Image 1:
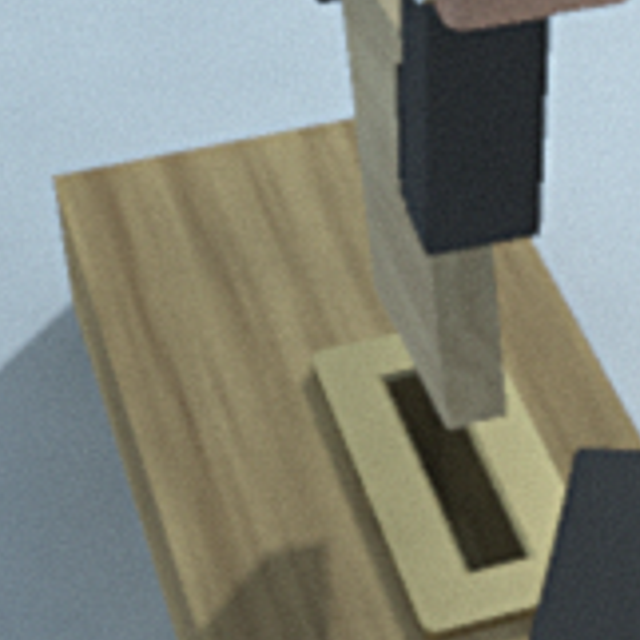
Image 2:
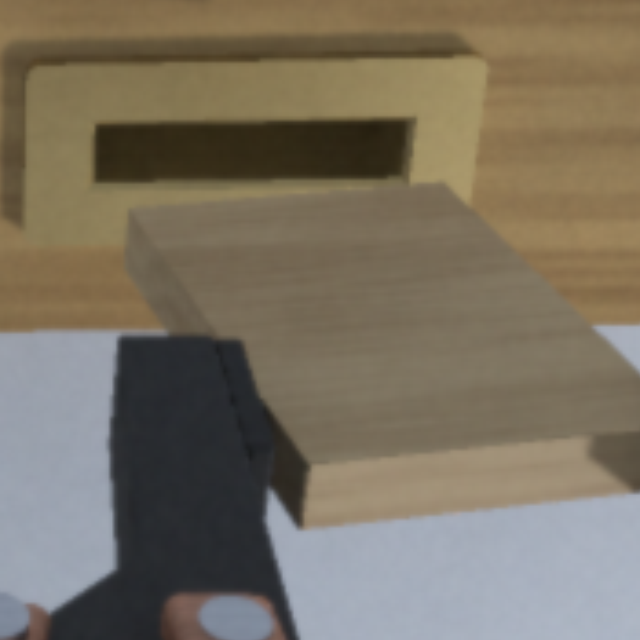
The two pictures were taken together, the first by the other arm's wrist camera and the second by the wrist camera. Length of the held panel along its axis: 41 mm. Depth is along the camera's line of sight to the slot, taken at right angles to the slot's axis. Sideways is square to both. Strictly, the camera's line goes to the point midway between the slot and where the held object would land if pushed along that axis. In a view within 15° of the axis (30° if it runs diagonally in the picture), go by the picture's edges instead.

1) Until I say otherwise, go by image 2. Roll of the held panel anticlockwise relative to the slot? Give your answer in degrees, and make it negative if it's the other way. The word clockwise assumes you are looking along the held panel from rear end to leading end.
-2
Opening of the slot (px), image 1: (453, 462)
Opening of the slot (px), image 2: (249, 154)
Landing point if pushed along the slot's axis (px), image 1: (440, 464)
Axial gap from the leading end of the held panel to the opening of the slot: 17.0 mm
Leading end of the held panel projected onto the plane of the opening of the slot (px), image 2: (252, 141)
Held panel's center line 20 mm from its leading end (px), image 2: (375, 332)
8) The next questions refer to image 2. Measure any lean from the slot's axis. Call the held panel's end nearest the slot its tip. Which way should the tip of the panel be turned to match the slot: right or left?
Right
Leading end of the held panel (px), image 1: (437, 350)
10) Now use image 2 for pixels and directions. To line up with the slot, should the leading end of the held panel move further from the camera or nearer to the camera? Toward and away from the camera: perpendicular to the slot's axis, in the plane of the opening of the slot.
Further
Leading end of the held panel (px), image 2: (283, 223)
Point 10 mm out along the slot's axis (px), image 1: (452, 396)
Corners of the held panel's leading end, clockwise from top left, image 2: (127, 207), (442, 180), (433, 238), (122, 266)
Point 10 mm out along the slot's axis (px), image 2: (267, 201)
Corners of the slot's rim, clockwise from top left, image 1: (383, 378), (439, 365), (529, 554), (469, 569)
